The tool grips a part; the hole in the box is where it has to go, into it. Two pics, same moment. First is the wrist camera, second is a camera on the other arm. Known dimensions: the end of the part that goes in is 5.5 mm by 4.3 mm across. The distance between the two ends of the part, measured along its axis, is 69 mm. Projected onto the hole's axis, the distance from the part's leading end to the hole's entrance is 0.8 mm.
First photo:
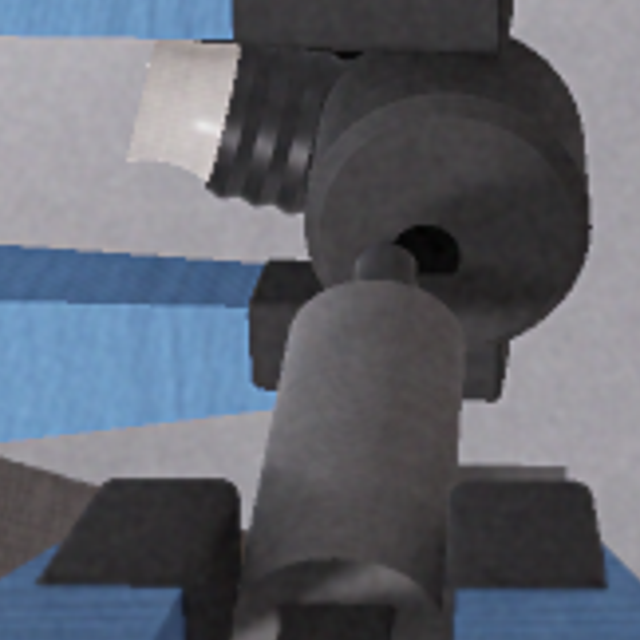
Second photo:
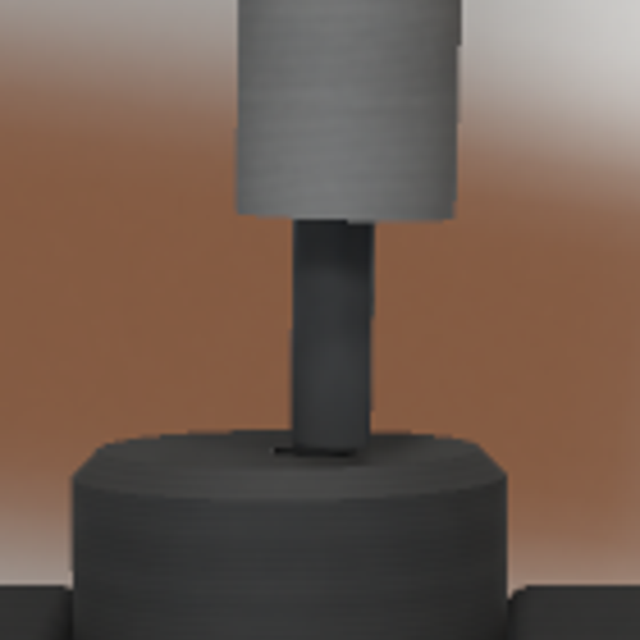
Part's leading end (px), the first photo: (386, 270)
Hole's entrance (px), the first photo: (425, 256)
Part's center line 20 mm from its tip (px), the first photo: (370, 395)
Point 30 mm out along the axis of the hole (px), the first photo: (414, 440)
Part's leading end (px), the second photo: (340, 443)
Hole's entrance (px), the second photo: (324, 451)
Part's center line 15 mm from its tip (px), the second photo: (346, 162)
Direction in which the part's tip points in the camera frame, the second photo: [-0.03, 0.99, 0.15]
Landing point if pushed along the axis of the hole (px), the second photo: (340, 457)
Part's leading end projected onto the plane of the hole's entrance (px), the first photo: (387, 266)

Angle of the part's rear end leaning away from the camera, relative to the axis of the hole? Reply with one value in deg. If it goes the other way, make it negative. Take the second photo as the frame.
-1

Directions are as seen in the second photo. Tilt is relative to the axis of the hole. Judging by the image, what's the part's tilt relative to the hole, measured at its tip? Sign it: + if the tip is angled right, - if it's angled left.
-2°

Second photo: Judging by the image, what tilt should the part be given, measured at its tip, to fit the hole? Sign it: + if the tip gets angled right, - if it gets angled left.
2°

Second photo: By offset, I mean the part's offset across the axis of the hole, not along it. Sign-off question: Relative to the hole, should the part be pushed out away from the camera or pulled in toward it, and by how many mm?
Out away from the camera, 3.3 mm

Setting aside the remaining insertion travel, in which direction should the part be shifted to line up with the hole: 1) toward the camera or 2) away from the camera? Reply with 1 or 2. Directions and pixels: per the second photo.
2

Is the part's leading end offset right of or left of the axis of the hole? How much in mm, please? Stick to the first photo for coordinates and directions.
3.2 mm left
